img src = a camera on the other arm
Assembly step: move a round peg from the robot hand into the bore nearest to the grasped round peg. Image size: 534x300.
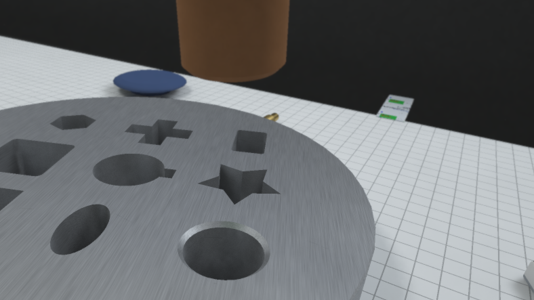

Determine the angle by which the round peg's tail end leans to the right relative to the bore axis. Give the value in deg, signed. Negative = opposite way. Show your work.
Lower end at [233, 67]
10 mm back along its center line: [232, 33]
If it were straight, that would be at [235, 32]
The difference has a component of 2.6 px to the left
At about 3.42 px/mm, that's 2.6 / 3.42 = 0.8 mm
Its tail end leans asin(0.8 / 10) = 5° that way, so its lower end points to the right
=> -5

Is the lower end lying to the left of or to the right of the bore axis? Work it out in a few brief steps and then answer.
Lower end at [233, 67], bore at [223, 247]
Gap along the axis ≈ 71.5 mm
Pushed straight in, it lands at [221, 251]
Its miss has a component of 2.3 px to the left
Scale that way ≈ 2.54 px/mm
Offset = 2.3 / 2.54 = 0.9 mm
=> Left

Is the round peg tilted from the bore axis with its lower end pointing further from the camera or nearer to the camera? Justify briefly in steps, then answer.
If it were straight, the round peg would be seen about 77° from end-on
It's seen about 73° from end-on
Its tail end leans 77 - 73 = 4° nearer to the camera, so its lower end points further from the camera
=> Further

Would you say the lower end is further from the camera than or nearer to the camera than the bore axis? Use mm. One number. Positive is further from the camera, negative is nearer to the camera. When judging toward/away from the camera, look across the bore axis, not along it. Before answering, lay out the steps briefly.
Lower end at [233, 67], bore at [223, 247]
Gap along the axis ≈ 71.5 mm
Pushed straight in, it lands at [221, 251]
Its miss has a component of 3.8 px nearer to the camera
Scale that way ≈ 1.61 px/mm
Offset = 3.8 / 1.61 = 2.4 mm
=> -2.4
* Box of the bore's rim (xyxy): [182, 223, 264, 276]
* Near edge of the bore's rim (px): [222, 276]
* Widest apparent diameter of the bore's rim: 82 px
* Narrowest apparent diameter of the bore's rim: 52 px
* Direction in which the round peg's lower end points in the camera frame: [0.03, 0.84, 0.54]
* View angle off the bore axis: 51 degrees
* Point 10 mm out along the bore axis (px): [225, 227]
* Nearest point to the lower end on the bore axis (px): [236, 65]
